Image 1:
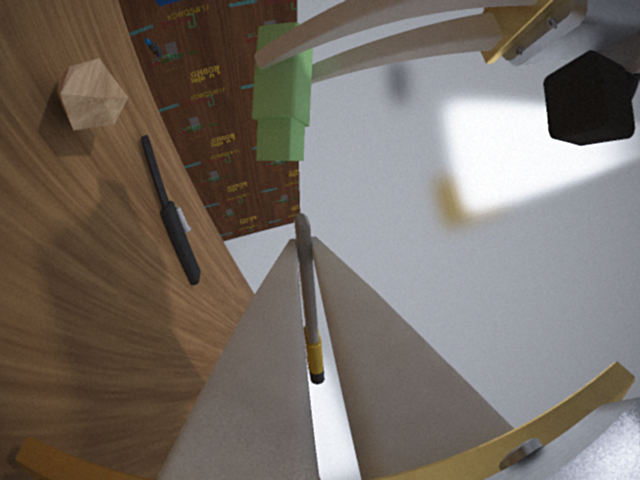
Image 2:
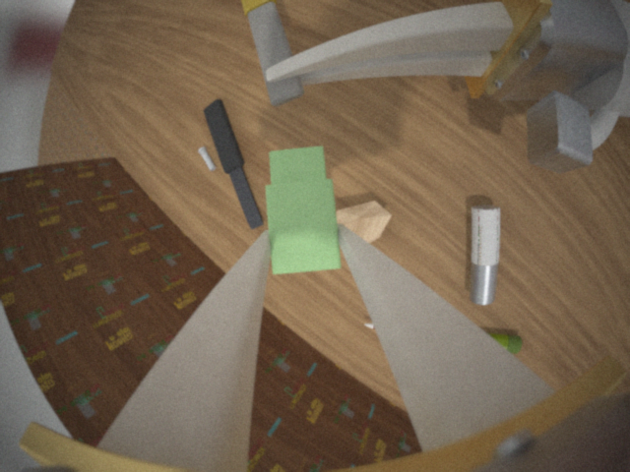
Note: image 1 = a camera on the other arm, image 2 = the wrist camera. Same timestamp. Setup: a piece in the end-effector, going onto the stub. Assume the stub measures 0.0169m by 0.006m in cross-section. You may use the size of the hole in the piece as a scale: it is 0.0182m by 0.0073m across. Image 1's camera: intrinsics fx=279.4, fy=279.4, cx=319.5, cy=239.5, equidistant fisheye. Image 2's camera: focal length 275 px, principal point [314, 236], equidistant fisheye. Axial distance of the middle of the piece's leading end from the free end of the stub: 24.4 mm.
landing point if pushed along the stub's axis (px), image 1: [287, 216]
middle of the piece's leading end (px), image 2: [296, 153]
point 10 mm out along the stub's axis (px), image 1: [299, 195]
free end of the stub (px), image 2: [288, 100]
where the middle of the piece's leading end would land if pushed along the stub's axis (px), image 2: [284, 108]
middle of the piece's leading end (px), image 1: [281, 160]
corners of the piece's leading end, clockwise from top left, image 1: [255, 160], [289, 160], [304, 161], [275, 160]
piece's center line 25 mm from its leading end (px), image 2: [301, 205]
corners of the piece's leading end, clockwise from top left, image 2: [268, 151], [323, 145], [322, 155], [273, 160]
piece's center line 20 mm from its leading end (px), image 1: [283, 112]
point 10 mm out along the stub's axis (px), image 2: [293, 118]
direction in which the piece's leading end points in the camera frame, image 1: [-0.04, 0.96, 0.27]
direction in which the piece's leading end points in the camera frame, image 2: [-0.09, -1.00, 0.03]
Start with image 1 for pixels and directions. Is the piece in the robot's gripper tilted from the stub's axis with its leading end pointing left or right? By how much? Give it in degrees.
6 degrees left
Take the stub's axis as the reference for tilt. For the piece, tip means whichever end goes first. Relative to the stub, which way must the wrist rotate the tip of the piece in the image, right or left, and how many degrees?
Right, 6 degrees
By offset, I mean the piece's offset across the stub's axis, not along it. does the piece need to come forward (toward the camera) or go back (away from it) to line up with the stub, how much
forward, 4.5 mm
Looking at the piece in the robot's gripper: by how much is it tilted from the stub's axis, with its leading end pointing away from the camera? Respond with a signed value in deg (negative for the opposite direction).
-9
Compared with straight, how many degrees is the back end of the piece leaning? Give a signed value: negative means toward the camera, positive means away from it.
+9°
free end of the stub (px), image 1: [301, 218]
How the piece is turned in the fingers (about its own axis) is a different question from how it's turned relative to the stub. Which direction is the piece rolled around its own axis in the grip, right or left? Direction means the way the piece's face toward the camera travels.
right
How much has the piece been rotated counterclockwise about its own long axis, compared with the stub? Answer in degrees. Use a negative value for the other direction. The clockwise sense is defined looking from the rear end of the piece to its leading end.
-18
